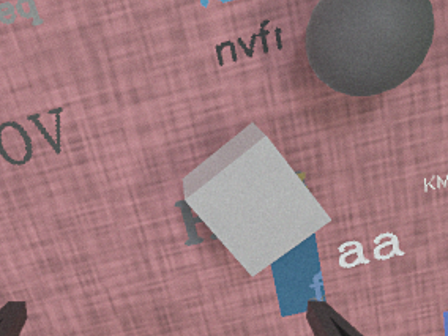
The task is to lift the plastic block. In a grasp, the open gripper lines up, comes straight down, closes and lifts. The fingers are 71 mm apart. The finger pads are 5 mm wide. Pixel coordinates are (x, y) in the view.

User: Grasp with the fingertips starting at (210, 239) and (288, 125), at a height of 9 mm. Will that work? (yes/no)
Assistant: yes
